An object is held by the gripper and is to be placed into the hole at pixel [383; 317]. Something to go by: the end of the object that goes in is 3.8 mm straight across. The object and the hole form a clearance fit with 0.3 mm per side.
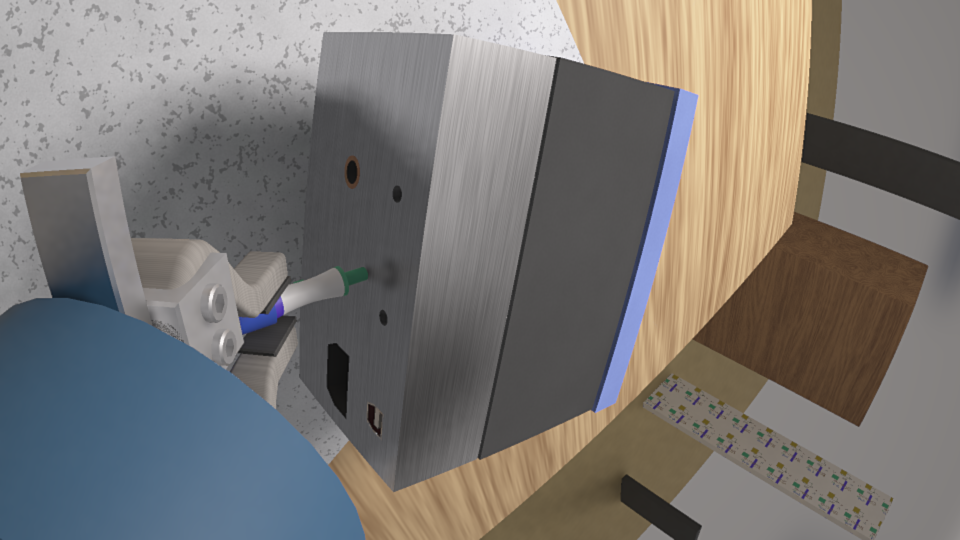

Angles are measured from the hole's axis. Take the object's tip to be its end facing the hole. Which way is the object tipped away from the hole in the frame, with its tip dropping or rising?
rising
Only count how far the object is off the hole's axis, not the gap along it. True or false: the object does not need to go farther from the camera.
True
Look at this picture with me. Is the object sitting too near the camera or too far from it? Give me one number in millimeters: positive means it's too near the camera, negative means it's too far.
-6 mm
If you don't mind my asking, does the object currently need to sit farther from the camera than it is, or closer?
closer
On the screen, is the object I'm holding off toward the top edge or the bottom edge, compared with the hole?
top
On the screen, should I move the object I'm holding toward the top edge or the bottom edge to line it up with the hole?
bottom
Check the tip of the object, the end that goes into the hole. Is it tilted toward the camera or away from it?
Toward the camera
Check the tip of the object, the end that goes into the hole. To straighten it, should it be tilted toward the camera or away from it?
Away from it
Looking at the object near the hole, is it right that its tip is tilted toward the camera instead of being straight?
Yes
